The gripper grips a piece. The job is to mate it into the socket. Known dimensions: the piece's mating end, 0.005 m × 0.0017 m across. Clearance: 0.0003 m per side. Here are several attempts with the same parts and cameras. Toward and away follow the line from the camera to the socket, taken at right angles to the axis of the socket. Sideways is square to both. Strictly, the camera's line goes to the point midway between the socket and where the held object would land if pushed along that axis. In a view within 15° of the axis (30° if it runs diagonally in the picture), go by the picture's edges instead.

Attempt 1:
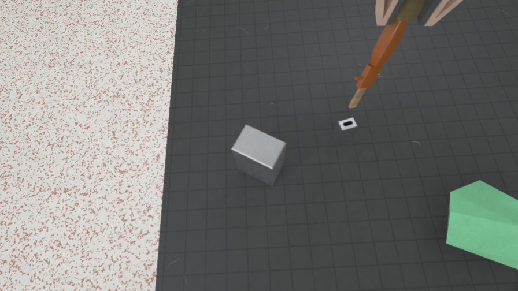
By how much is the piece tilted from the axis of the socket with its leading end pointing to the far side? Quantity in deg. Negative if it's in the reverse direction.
-26
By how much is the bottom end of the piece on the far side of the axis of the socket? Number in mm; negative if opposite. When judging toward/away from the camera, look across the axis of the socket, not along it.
+2.3

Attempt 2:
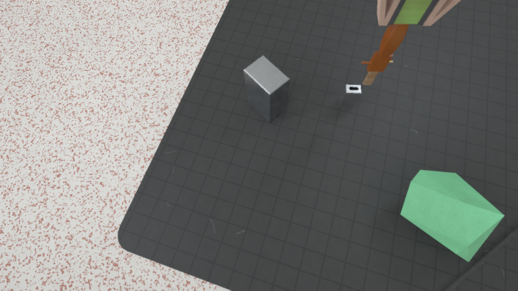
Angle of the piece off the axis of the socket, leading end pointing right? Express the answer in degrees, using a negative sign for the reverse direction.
0
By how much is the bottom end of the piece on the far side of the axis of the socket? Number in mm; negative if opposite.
-3.7
